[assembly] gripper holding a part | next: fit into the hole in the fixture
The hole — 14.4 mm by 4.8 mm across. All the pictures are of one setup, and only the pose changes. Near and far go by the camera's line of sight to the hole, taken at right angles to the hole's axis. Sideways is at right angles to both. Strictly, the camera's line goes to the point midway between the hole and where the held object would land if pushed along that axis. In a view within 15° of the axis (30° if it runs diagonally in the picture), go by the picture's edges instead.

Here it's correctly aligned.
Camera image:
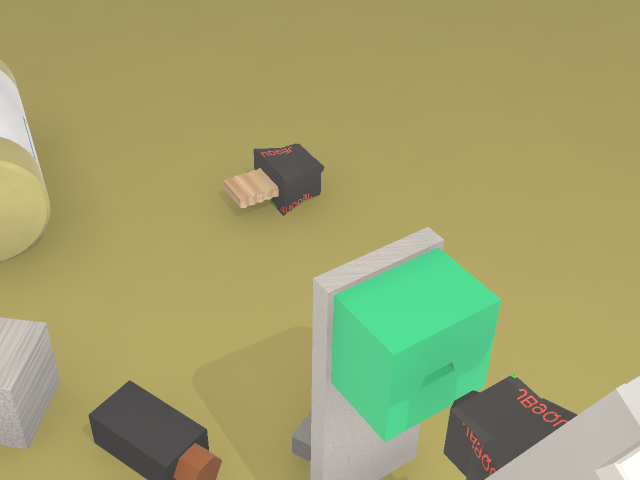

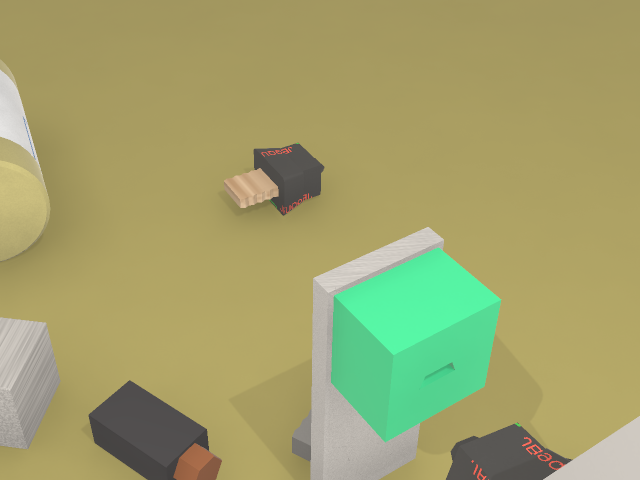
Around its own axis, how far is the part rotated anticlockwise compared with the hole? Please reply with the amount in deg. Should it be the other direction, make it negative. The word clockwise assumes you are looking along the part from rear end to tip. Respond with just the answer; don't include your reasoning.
-14
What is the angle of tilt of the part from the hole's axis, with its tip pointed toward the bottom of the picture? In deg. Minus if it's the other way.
0
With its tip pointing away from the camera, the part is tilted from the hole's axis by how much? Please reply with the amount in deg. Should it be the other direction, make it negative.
0
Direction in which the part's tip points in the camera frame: [-0.56, -0.53, 0.63]
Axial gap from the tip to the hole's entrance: 19.0 mm

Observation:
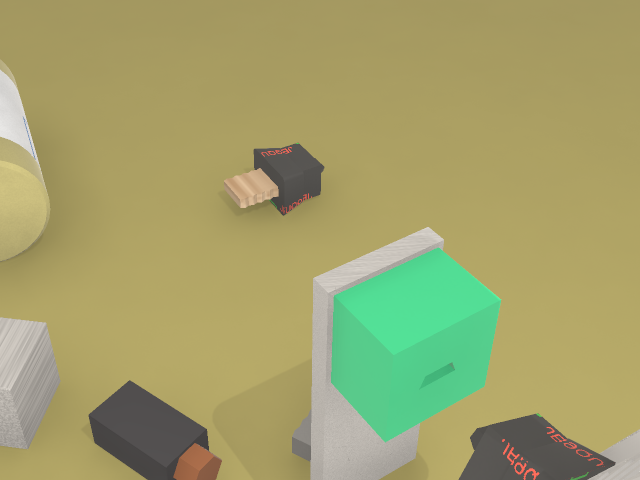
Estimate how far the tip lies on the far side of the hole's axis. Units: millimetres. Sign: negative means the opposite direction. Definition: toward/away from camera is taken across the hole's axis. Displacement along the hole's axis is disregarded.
-2.0
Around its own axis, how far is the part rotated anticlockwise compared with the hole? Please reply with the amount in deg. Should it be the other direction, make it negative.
-26
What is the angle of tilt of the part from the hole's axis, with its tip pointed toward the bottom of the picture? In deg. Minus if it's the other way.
+2
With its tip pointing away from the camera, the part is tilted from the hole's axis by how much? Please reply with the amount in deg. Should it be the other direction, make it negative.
-1
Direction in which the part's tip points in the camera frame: [-0.60, -0.52, 0.61]
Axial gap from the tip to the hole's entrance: 23.8 mm

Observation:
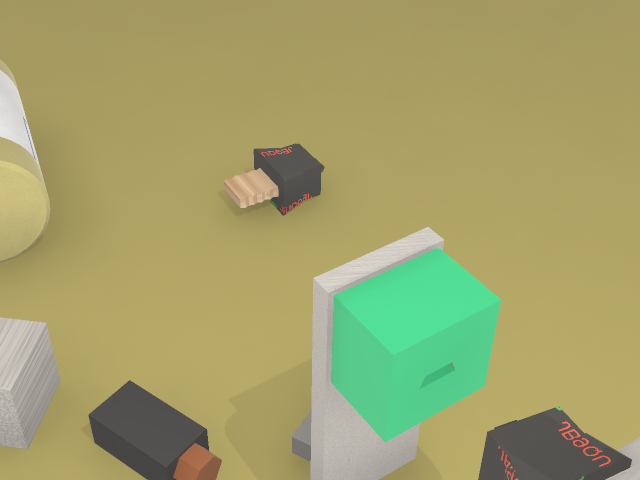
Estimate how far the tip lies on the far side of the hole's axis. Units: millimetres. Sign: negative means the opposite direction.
+1.9
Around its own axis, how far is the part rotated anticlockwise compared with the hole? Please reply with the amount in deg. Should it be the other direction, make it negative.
-3
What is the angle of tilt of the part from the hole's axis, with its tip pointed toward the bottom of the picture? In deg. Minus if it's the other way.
-5
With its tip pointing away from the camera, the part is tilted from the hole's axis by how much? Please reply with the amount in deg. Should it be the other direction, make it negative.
+8
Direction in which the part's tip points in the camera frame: [-0.43, -0.53, 0.73]
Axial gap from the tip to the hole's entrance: 26.4 mm

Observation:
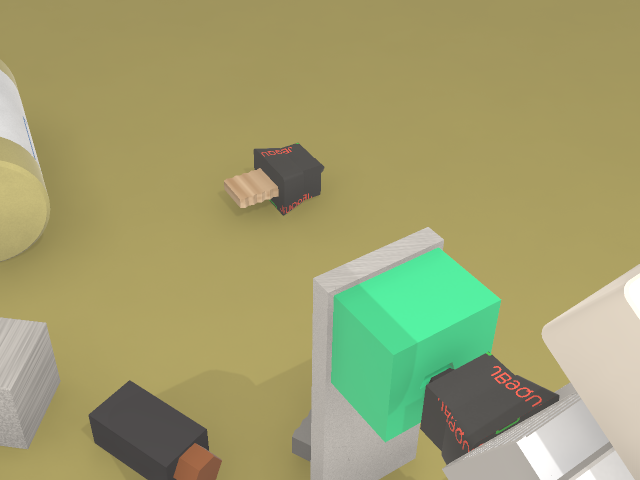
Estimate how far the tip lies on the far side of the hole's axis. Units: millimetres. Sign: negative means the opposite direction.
0.0
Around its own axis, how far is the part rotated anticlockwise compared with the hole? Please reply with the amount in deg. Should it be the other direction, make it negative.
0
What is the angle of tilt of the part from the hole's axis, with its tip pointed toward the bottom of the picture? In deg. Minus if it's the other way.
0
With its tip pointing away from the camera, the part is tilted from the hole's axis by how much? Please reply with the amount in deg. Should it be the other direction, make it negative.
0
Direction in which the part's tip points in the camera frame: [-0.56, -0.54, 0.63]
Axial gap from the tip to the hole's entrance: 0.9 mm

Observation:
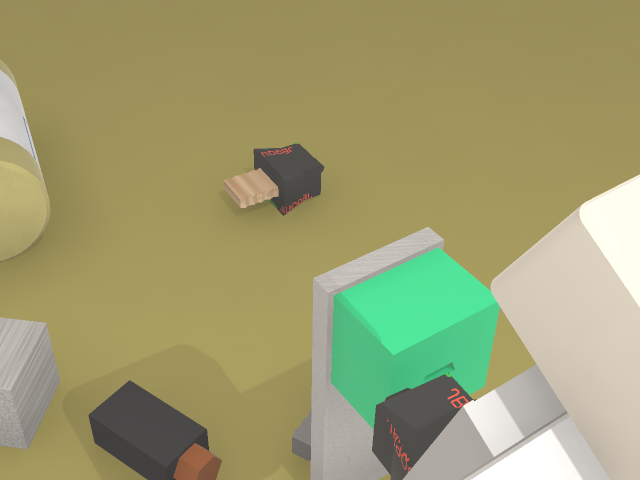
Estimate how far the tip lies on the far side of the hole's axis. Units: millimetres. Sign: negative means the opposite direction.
-17.9
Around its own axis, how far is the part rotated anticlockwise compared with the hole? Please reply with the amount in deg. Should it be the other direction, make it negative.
0
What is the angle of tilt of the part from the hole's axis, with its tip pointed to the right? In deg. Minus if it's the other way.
+3
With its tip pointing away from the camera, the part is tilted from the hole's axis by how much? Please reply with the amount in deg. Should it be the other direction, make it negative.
+2
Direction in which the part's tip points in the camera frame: [-0.50, -0.56, 0.66]
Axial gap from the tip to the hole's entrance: 4.9 mm

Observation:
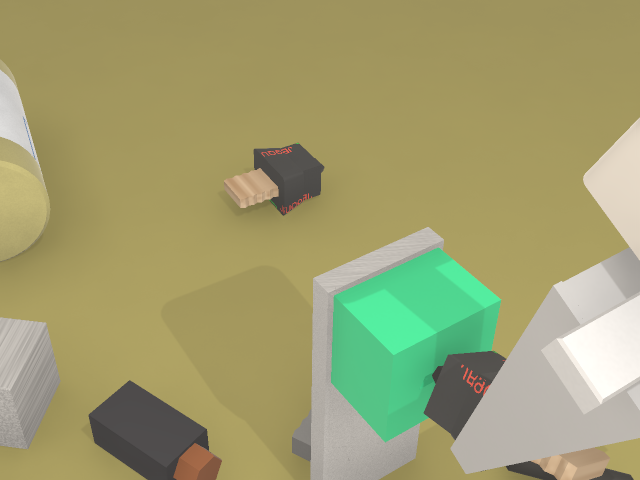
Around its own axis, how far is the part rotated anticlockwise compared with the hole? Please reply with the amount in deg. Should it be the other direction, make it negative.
-29
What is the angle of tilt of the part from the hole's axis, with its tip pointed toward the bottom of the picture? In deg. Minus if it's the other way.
+8
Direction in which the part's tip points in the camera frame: [-0.65, -0.42, 0.63]
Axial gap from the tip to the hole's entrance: 0.5 mm

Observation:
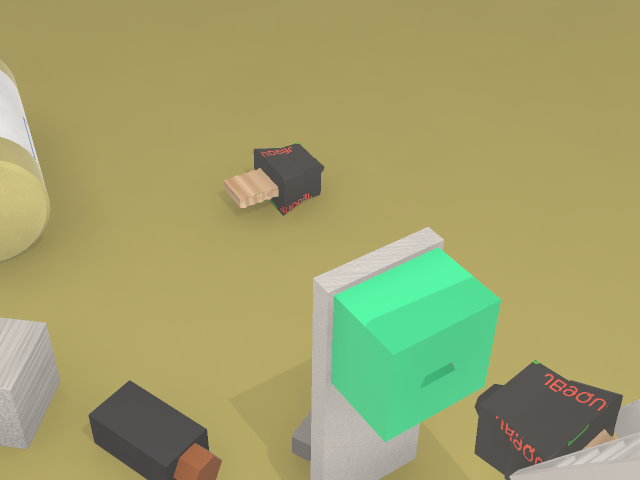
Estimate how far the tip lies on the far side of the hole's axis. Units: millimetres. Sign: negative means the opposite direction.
-9.3
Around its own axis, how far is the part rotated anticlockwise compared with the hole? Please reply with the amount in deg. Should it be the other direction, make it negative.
0
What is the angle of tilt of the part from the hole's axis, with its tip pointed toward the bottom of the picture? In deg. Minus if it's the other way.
+9
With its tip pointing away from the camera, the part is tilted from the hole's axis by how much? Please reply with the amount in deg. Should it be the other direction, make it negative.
-2
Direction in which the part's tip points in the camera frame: [-0.68, -0.43, 0.60]
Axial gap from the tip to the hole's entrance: 20.2 mm
